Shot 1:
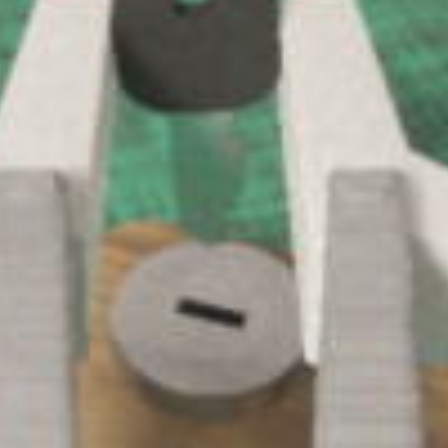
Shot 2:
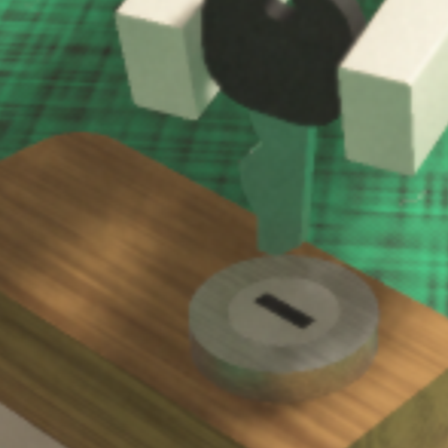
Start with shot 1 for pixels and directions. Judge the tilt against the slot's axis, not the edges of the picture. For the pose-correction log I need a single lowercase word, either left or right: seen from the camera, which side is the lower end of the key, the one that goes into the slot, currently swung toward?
right
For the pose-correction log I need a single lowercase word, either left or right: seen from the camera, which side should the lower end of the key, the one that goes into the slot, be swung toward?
left
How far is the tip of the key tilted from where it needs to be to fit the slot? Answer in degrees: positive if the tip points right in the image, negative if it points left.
+5°
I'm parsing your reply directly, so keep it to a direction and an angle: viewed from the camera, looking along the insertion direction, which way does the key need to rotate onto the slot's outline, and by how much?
clockwise 18°
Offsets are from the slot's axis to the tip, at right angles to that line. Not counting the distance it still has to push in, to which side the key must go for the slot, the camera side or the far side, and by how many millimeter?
To the camera side, 2.0 mm.
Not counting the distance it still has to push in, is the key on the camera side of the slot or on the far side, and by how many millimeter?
On the far side, 2.0 mm.
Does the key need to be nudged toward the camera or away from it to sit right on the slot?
Toward it
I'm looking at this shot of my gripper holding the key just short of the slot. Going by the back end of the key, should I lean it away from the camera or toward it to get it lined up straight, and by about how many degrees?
Toward the camera, 2°
